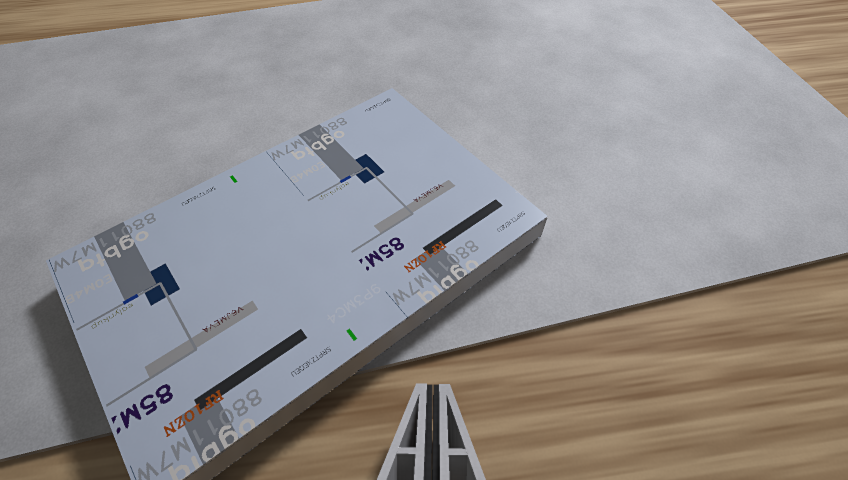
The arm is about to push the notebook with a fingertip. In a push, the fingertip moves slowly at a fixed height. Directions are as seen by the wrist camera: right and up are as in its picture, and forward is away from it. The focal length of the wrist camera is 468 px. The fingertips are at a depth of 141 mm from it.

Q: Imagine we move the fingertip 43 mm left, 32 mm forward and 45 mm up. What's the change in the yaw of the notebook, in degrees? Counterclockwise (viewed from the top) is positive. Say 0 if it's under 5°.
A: 0

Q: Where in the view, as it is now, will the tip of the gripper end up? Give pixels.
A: [314, 252]

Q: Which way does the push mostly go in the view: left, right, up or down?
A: up

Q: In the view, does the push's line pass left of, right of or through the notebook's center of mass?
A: Through it

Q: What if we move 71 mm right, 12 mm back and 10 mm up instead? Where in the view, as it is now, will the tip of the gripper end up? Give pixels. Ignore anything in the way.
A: [691, 386]
